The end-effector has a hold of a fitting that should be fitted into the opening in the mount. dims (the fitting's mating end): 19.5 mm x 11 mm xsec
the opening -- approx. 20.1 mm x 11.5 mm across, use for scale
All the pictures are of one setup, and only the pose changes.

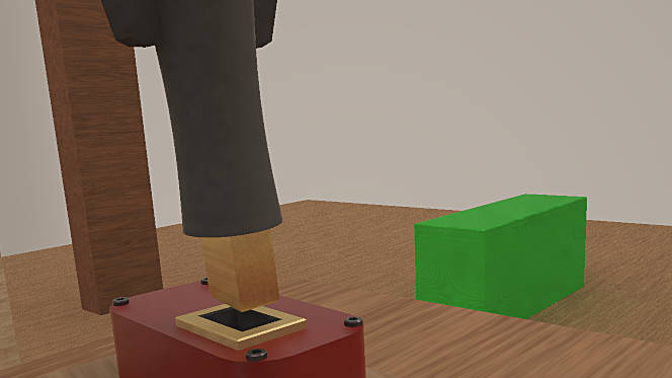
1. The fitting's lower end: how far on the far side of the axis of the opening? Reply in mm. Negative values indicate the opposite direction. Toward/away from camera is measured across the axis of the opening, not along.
0.6
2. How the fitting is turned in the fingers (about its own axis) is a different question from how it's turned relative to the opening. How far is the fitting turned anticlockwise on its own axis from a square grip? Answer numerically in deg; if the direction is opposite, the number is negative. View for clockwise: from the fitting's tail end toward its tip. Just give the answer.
-9
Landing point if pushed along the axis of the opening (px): (245, 316)
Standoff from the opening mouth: 4.7 mm

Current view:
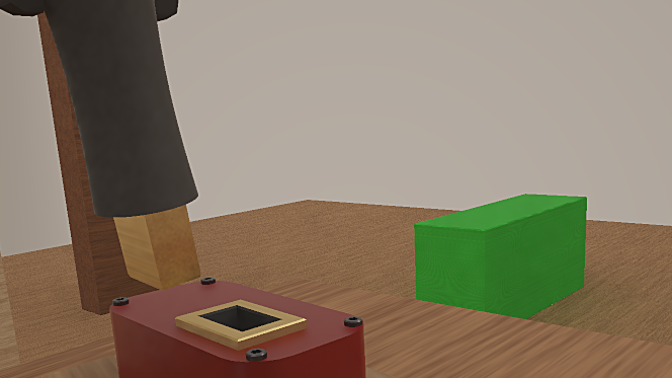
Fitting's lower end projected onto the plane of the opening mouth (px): (169, 321)
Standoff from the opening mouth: 12.1 mm

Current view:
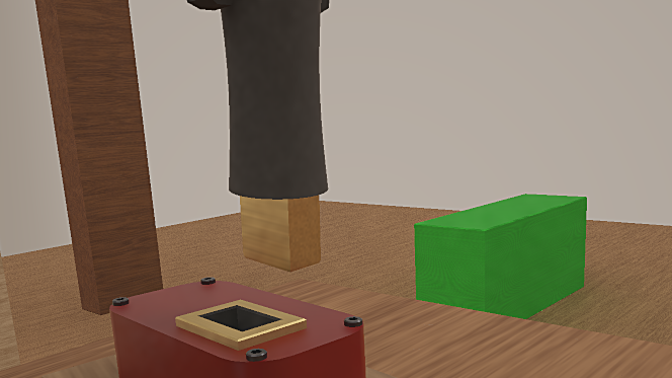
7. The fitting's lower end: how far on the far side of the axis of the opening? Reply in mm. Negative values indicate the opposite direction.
8.0
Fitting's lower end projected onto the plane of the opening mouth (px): (285, 305)
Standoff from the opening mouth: 12.7 mm

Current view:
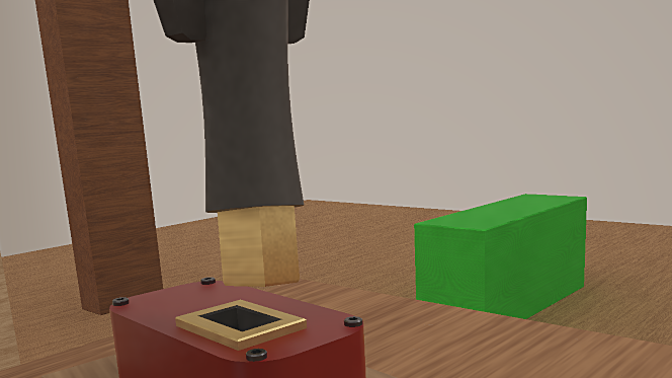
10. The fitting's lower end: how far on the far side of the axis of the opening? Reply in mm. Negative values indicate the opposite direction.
1.6
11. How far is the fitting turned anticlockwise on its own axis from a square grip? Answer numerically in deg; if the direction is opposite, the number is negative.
0
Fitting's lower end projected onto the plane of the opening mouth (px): (263, 313)
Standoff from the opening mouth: 8.2 mm

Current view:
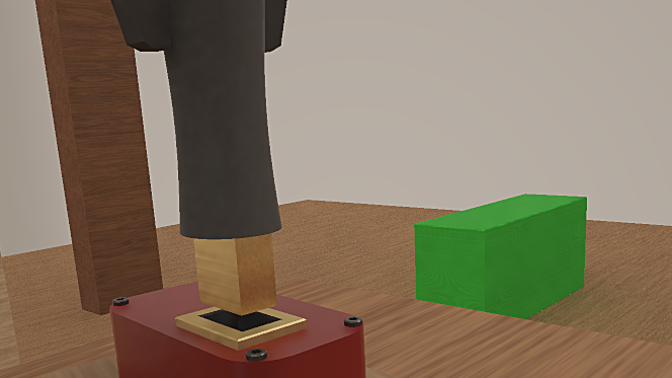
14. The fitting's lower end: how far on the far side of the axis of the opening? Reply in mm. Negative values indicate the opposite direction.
0.0
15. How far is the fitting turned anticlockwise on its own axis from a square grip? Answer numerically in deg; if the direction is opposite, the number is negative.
0
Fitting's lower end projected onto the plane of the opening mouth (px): (239, 317)
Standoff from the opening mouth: 3.7 mm

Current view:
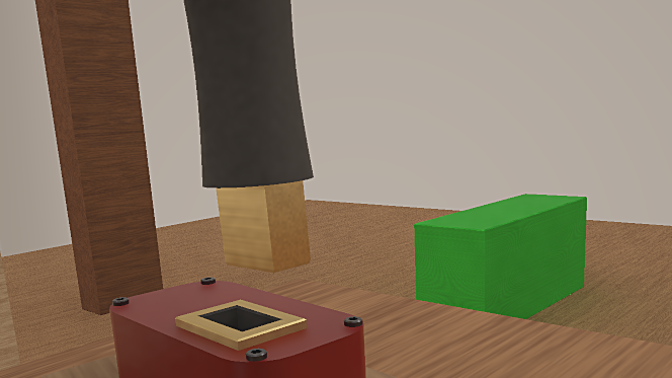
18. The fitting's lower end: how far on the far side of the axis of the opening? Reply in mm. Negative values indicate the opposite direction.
-13.4
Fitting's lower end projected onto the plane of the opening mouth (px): (272, 330)
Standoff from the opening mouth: 16.8 mm

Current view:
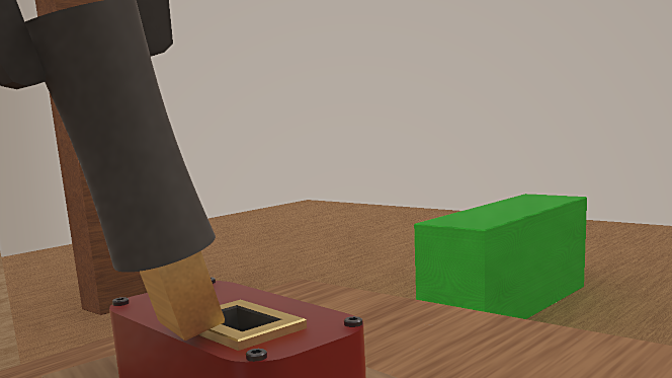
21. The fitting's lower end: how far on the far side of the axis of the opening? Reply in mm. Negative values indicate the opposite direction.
-4.7
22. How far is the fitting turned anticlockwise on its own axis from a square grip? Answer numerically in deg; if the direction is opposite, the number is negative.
-10
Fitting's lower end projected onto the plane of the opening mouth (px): (192, 328)
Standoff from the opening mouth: 1.4 mm

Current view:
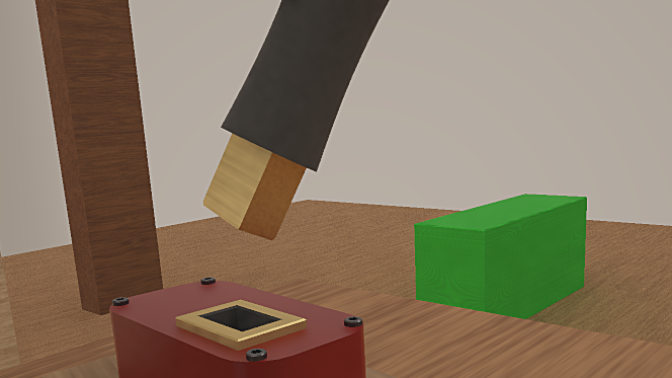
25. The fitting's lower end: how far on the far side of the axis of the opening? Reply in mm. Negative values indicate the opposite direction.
-2.5
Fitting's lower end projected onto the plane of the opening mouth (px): (245, 319)
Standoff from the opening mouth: 25.7 mm
